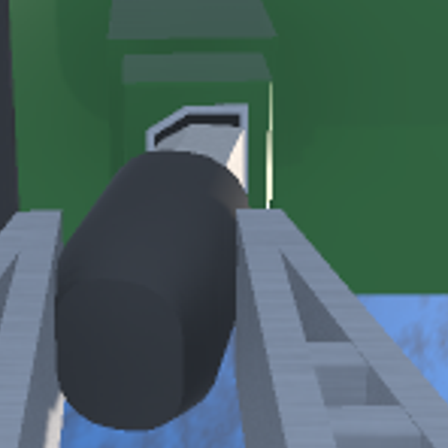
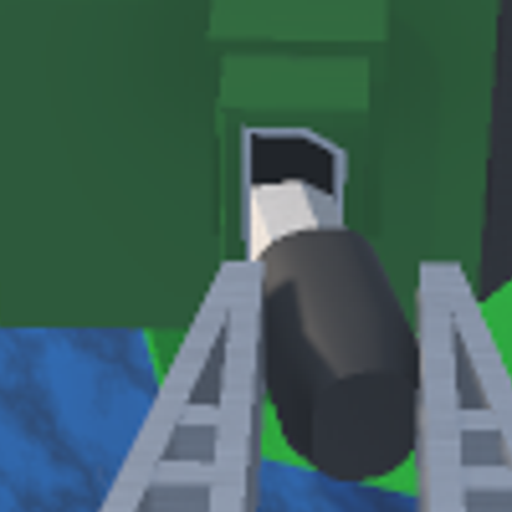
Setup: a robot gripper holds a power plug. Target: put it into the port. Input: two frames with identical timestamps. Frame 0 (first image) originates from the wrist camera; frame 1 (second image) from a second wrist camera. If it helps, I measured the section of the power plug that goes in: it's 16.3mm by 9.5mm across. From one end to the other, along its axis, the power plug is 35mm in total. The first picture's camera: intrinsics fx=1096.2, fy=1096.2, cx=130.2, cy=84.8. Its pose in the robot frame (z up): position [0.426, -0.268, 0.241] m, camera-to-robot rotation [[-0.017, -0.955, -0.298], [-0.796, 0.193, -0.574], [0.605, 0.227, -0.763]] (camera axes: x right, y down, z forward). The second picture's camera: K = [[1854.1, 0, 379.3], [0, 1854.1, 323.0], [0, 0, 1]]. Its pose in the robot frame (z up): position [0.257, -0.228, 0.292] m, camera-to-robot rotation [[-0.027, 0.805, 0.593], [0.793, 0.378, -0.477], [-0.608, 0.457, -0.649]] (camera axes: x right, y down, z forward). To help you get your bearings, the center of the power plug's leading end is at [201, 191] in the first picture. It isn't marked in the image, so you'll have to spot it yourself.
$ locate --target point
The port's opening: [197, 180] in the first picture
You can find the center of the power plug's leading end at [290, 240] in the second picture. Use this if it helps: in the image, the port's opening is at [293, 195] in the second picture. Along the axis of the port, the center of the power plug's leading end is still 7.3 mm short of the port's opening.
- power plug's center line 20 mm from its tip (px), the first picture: [160, 272]
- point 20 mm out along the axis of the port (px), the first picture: [206, 254]
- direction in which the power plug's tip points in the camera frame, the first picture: [0.25, -0.30, 0.92]
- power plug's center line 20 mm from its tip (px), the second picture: [330, 340]
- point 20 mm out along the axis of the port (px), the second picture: [288, 293]
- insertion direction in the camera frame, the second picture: [-0.01, -0.59, 0.81]
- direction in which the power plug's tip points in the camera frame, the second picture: [-0.25, -0.57, 0.78]
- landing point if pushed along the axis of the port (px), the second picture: [292, 207]
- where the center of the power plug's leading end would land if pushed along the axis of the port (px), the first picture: [198, 167]
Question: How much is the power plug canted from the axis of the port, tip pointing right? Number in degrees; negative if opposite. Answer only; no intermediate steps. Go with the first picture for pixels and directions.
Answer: +14
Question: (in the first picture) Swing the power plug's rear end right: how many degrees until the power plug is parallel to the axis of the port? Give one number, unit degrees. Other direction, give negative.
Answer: +14
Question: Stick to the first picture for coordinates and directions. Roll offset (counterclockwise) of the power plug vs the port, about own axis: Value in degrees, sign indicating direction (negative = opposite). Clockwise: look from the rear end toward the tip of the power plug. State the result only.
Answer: 0
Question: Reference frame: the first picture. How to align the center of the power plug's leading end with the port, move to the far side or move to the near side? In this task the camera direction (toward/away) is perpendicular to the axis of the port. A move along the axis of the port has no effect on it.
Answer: far side
